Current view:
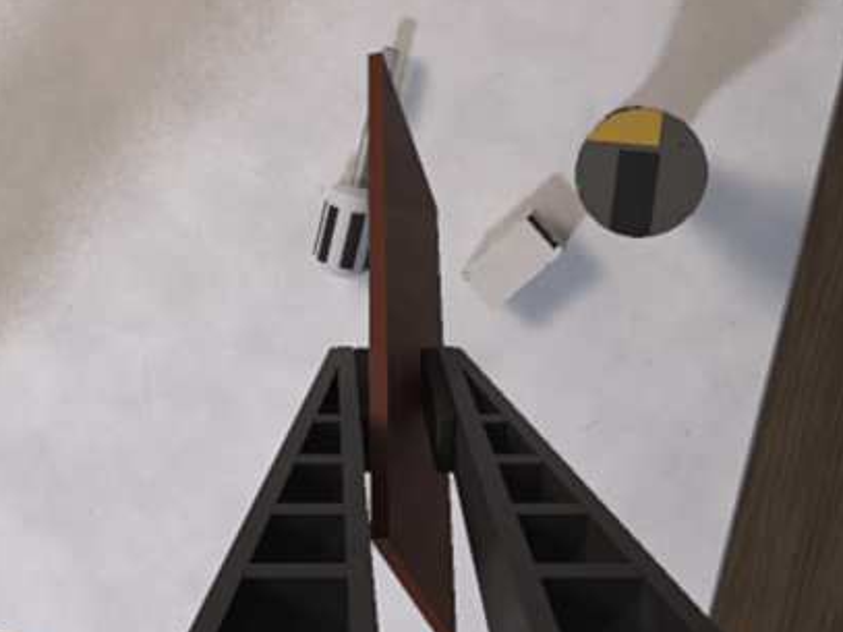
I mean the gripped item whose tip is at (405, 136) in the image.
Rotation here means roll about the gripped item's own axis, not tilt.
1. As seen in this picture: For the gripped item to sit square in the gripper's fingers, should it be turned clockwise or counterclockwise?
Clockwise
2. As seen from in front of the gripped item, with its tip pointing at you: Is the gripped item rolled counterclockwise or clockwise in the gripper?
Clockwise
